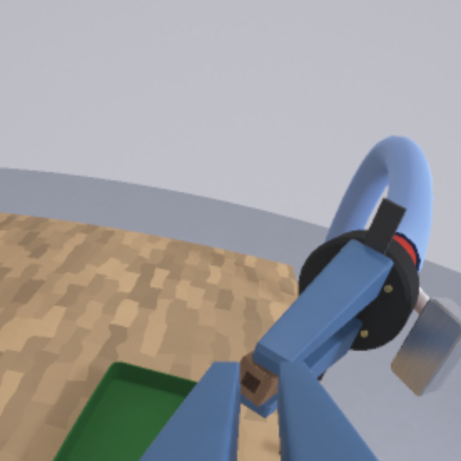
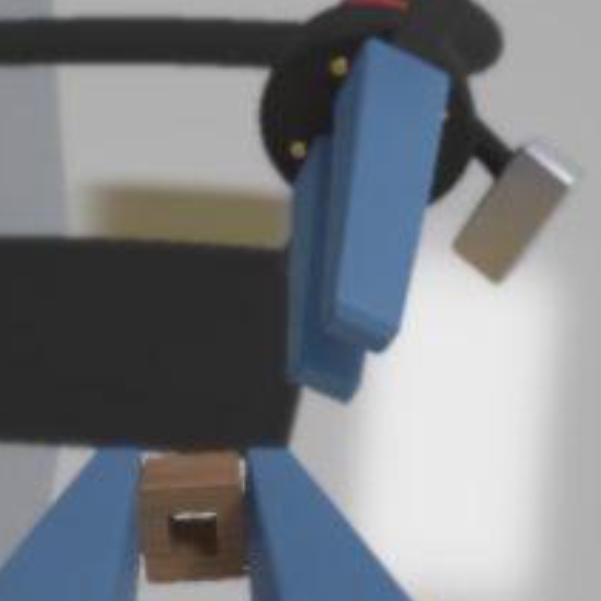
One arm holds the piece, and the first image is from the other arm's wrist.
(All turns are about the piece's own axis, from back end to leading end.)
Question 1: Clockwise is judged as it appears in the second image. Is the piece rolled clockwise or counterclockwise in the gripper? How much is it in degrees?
Counterclockwise, 4.4 deg

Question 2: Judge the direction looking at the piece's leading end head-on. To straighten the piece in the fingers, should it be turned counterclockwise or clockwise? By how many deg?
Counterclockwise, 4.4 deg

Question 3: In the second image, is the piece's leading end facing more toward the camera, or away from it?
Away

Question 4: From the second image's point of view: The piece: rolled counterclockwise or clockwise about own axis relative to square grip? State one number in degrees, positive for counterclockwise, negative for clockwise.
4.4
